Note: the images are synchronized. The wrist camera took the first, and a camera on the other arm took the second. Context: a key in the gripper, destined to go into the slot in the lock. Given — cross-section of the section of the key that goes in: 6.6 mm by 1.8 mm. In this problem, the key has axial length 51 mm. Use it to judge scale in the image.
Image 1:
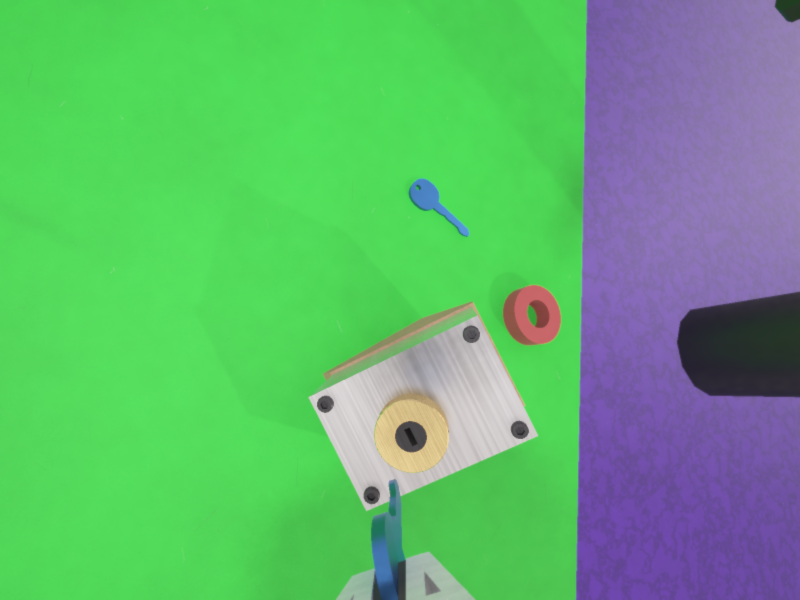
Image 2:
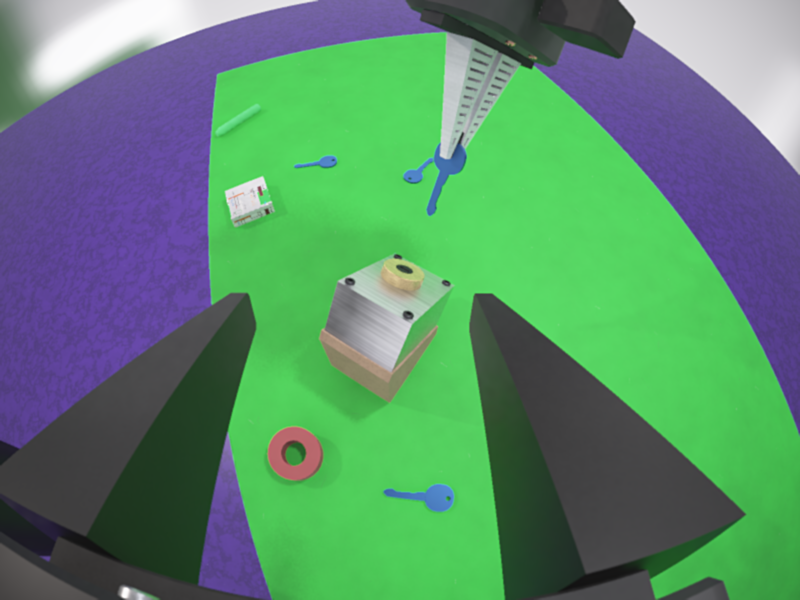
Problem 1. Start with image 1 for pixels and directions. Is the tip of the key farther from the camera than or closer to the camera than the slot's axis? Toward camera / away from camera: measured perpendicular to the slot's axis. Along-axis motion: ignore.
Closer
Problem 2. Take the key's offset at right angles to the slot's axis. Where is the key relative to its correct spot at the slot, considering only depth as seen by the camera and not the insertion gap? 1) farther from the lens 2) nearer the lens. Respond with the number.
2
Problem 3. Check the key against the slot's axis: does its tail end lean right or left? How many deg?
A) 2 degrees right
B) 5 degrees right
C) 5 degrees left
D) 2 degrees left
B
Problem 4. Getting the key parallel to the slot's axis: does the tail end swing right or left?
Left
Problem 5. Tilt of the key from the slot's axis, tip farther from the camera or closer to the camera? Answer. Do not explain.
Farther
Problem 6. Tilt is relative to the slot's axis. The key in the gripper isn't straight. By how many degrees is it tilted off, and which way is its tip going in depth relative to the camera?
6°, tip away from the camera
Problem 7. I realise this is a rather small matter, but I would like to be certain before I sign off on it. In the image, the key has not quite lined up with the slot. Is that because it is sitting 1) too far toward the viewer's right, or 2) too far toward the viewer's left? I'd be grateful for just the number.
2
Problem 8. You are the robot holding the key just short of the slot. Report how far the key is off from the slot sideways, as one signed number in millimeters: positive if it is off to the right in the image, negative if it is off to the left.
-1.7 mm
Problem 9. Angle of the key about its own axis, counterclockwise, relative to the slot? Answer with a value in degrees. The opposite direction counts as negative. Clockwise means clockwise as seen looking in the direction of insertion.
-10
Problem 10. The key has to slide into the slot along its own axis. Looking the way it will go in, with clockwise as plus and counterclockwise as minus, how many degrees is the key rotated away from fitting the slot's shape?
+10°
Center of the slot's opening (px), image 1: (410, 436)
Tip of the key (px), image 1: (394, 484)
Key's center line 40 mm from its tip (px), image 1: (393, 570)
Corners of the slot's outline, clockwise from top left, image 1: (403, 429), (409, 427), (418, 443), (412, 446)
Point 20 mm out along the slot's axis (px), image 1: (406, 459)
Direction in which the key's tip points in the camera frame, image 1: [-0.01, 0.02, 1.00]
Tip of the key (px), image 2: (429, 215)
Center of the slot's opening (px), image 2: (404, 269)
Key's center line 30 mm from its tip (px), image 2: (444, 173)
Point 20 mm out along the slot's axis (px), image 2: (414, 243)
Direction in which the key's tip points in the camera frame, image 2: [-0.27, 0.76, 0.60]
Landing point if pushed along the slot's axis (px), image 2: (408, 271)
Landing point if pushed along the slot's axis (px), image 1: (407, 430)
